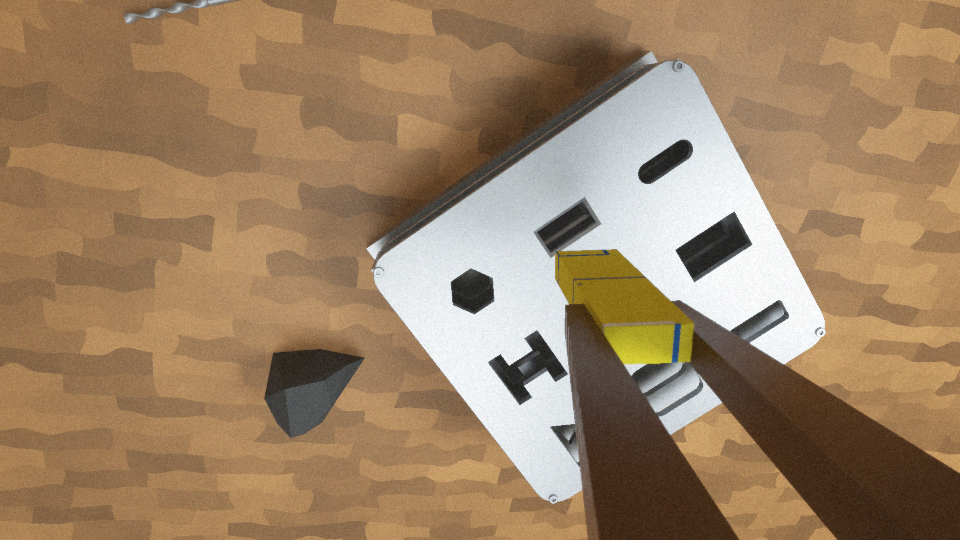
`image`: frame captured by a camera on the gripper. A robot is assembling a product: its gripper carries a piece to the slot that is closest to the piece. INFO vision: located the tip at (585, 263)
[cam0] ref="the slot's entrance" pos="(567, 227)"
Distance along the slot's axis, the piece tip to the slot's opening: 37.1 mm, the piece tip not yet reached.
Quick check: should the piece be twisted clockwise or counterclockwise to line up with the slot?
counterclockwise

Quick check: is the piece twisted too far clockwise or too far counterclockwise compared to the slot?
clockwise

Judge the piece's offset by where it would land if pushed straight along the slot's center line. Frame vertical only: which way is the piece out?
Toward the bottom

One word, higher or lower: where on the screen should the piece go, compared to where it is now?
higher

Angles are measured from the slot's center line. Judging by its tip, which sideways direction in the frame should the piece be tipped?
Left

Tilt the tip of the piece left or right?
Left

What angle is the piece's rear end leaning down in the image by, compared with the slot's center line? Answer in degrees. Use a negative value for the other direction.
+1

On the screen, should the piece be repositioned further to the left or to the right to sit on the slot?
It should be repositioned further to the right.

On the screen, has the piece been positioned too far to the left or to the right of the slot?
It has been positioned too far to the left.
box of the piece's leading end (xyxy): [554, 248, 616, 278]
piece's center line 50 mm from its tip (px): (620, 309)
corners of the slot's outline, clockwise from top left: (537, 232), (583, 201), (597, 223), (551, 253)
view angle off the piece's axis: 21 degrees
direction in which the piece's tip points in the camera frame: [-0.05, -0.29, 0.96]
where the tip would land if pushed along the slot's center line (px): (564, 242)
